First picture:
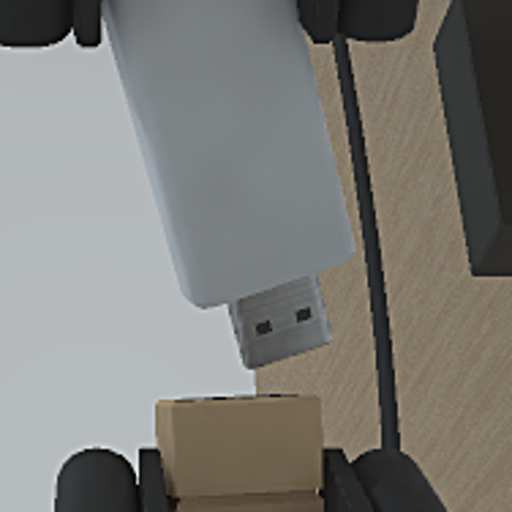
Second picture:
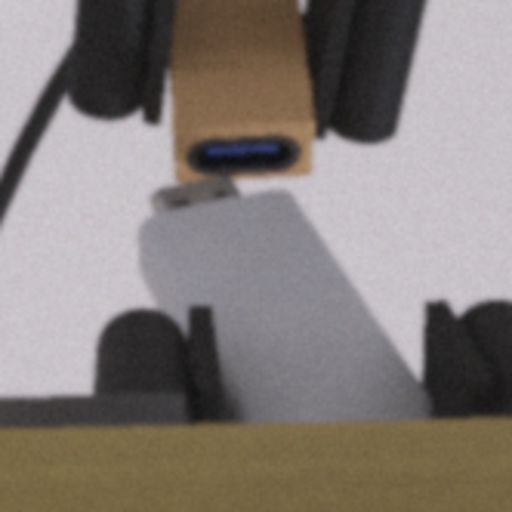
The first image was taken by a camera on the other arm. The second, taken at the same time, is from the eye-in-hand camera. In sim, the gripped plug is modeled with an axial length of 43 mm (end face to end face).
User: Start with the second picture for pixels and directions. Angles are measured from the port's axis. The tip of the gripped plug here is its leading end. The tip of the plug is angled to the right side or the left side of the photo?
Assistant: It is angled to the left side.
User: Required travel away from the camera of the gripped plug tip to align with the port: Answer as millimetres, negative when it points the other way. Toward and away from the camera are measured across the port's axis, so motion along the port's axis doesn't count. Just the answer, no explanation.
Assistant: -1
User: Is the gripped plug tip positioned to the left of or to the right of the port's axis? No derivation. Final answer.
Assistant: left
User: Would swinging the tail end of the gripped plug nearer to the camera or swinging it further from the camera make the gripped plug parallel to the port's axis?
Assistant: further
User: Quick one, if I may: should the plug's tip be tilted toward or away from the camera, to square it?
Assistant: Toward
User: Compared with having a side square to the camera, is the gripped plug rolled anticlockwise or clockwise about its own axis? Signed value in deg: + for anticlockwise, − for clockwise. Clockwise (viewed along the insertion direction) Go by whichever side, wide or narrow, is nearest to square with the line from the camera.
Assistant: -23
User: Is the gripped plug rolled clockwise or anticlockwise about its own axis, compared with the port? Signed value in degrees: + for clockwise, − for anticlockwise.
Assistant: +3
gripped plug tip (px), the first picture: (289, 354)
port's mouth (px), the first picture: (236, 397)
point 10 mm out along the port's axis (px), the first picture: (232, 281)
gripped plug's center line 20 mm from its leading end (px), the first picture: (230, 130)
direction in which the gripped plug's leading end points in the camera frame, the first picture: [0.29, 0.90, 0.33]
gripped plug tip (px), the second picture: (190, 191)
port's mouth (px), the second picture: (243, 155)
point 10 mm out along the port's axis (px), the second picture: (249, 235)
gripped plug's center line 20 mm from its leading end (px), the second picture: (264, 317)
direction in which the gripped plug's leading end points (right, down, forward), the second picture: [-0.27, -0.59, 0.76]
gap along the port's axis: 4 mm
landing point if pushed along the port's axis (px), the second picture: (189, 163)
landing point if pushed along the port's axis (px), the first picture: (290, 394)
